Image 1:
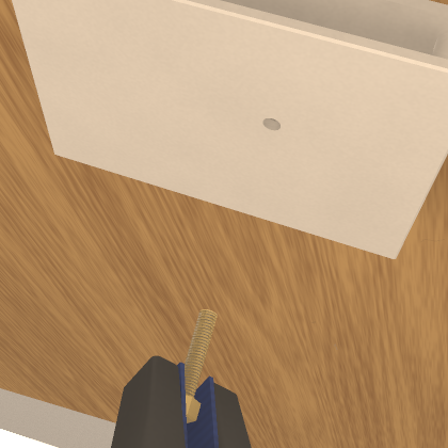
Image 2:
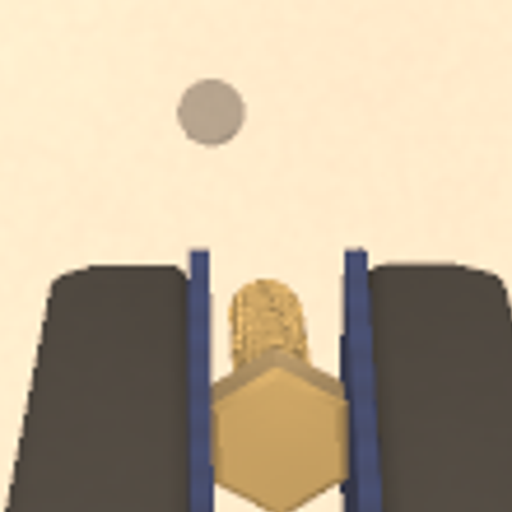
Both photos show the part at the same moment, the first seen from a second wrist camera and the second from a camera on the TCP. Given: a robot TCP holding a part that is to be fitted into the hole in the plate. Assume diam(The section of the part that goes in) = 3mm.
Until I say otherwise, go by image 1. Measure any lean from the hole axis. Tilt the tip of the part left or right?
Right

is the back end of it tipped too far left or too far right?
right

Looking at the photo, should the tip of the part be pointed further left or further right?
It should be pointed further right.

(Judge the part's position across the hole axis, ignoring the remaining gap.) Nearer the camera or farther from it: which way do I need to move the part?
Farther from it.

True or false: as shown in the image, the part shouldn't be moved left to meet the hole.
False

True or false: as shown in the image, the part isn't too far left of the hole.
True

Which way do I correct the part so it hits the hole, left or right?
left

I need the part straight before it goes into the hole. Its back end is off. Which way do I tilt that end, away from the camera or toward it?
Away from the camera.

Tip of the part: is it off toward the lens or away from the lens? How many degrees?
Away from the lens, 2°

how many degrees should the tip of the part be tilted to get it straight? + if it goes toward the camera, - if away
+2°
